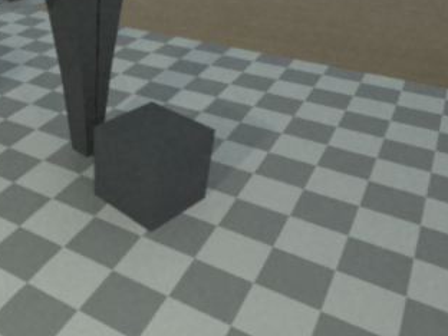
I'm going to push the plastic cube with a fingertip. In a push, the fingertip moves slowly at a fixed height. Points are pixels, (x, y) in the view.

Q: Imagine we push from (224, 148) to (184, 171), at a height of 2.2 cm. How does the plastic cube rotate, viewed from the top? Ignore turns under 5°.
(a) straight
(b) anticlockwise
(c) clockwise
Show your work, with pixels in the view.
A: In the view, it goes mostly left.
The center of mass is at (151, 163). Projected to the push's height, it's at (150, 168).
The push's line passes below the center of mass.
Pushing left, below the center of mass, turns it clockwise.
Answer: c
